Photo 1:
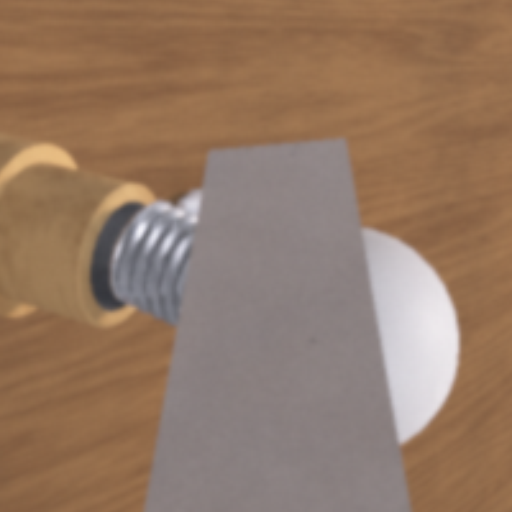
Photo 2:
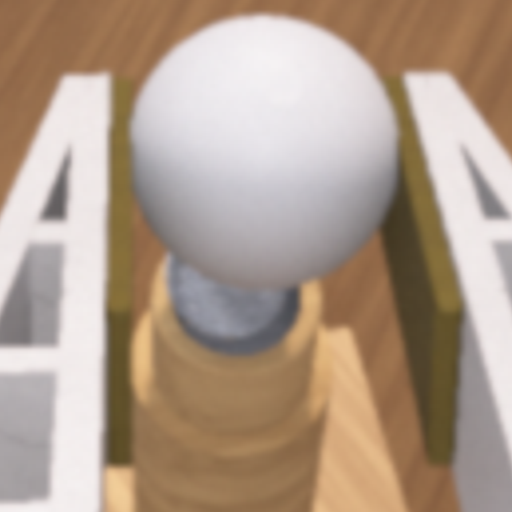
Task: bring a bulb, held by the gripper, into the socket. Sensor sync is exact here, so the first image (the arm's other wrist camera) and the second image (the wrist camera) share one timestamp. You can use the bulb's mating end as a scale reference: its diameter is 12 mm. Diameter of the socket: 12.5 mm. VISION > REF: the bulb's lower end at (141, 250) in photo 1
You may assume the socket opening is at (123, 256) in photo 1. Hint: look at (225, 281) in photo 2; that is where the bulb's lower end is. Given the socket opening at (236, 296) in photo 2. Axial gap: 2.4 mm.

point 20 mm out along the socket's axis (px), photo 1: (281, 299)
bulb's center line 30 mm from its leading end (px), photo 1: (378, 355)
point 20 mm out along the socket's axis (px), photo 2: (244, 183)
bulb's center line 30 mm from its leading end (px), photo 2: (269, 129)
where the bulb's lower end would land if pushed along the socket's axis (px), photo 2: (224, 293)
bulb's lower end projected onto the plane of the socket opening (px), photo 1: (124, 246)
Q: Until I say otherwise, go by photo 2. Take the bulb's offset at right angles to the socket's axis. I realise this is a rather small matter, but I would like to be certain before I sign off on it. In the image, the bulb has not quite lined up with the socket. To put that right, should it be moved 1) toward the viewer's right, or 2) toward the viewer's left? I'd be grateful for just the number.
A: 1
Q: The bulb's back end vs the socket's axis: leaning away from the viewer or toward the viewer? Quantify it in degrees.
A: toward, 5°
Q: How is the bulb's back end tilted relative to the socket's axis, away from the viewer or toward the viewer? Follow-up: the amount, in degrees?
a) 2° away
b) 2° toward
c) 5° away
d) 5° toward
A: d
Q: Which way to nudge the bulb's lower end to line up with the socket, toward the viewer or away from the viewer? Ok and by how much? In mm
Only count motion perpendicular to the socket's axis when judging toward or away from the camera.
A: toward, 0.3 mm
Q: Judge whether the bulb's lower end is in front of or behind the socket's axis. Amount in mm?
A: behind, 0.3 mm
